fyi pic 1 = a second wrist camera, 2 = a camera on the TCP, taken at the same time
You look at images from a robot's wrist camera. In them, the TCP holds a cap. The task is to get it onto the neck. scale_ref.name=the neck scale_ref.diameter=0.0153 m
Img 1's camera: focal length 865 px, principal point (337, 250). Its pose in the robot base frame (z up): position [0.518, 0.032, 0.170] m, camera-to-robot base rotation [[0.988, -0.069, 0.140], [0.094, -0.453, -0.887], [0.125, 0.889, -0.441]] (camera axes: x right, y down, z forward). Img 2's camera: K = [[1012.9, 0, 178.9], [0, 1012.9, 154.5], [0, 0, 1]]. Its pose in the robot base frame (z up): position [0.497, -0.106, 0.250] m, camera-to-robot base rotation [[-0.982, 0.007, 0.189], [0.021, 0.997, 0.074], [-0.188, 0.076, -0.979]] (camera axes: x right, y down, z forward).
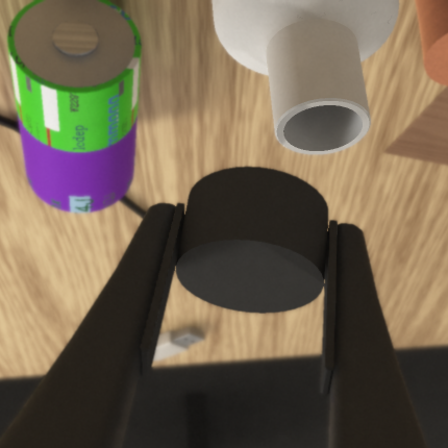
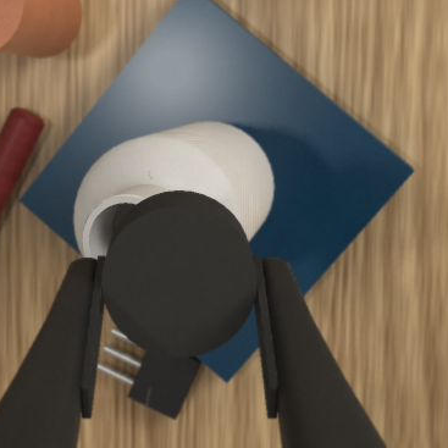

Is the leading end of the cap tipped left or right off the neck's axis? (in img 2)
Left
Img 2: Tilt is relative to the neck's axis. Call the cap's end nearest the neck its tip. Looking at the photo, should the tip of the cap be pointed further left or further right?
It should be pointed further right.
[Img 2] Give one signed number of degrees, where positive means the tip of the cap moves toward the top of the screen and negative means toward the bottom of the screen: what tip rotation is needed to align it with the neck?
-4
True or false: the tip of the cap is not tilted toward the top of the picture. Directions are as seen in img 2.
False
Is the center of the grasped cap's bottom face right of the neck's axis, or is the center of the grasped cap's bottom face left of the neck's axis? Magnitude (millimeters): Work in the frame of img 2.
Right, 11.3 mm
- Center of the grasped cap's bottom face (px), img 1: (258, 207)
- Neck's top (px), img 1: (323, 129)
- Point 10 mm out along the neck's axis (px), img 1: (330, 183)
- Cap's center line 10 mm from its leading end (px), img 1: (251, 265)
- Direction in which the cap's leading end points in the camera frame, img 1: [0.05, -0.85, 0.52]
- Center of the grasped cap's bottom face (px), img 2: (179, 260)
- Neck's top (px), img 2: (126, 241)
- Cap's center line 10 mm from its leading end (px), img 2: (179, 278)
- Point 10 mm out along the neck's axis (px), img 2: (110, 252)
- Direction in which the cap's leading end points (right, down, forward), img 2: [0.00, -0.14, 0.99]
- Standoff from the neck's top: 13.7 mm
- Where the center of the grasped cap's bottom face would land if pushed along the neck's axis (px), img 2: (195, 245)
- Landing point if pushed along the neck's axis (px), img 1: (251, 131)
